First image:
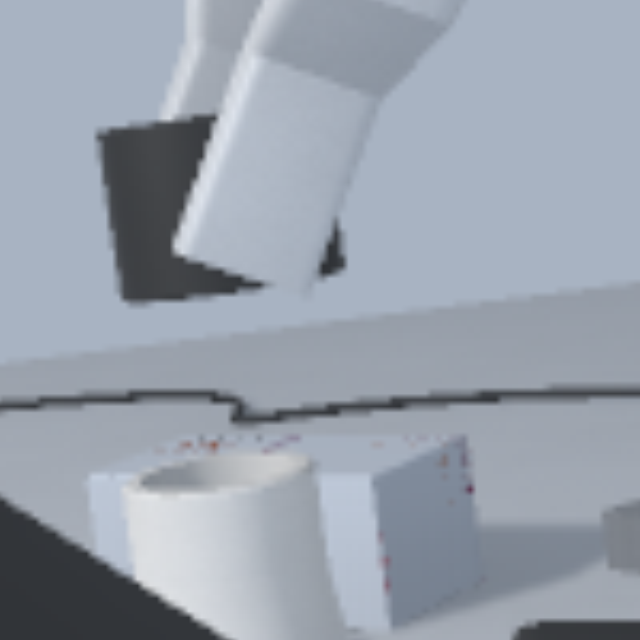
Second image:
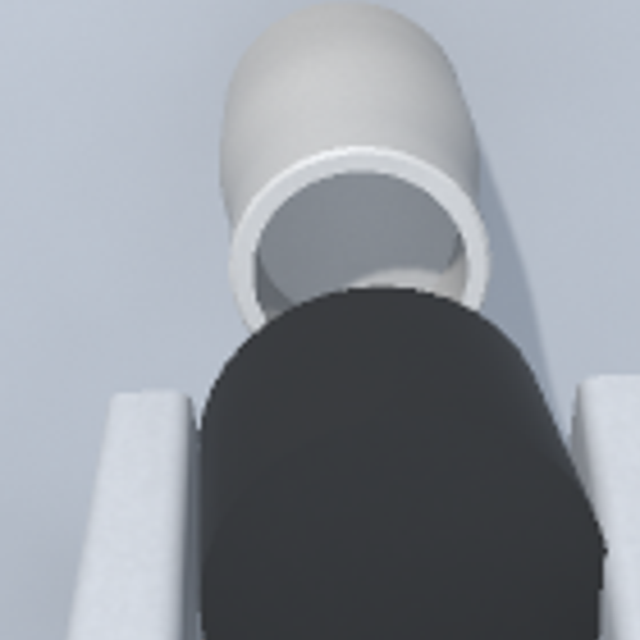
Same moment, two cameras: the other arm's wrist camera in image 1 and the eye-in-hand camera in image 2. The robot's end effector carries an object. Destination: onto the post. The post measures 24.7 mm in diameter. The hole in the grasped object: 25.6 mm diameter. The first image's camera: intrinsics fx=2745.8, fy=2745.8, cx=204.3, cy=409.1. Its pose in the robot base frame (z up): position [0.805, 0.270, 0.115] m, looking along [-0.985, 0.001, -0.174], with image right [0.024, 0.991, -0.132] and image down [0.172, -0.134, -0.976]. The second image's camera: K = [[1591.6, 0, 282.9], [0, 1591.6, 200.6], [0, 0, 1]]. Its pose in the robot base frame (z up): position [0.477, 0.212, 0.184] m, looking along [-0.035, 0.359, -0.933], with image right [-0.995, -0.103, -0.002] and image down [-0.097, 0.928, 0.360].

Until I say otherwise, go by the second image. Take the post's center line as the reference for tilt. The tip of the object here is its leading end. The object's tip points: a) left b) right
a

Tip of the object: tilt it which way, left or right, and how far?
3° to the right

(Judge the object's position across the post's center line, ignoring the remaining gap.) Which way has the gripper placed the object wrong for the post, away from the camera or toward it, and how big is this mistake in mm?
Away from the camera, 5.0 mm.

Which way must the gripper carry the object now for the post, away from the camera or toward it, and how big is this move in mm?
Toward the camera, 5.0 mm.
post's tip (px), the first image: (218, 471)
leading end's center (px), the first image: (233, 284)
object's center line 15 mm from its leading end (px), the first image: (216, 165)
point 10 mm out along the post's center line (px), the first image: (208, 394)
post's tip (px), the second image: (360, 272)
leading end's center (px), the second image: (373, 444)
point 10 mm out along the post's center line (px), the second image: (365, 318)
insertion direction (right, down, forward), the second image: [0.00, -0.36, 0.93]
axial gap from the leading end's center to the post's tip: 23.4 mm
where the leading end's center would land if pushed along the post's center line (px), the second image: (360, 321)
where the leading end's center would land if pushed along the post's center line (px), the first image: (257, 465)

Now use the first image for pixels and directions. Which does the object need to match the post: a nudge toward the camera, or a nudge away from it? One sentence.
It needs a nudge toward the camera.

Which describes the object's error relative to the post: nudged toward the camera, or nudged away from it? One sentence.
It's nudged away from the camera.

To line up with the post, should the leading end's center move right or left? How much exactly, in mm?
5.0 mm left

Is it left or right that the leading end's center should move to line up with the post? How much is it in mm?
5.0 mm left
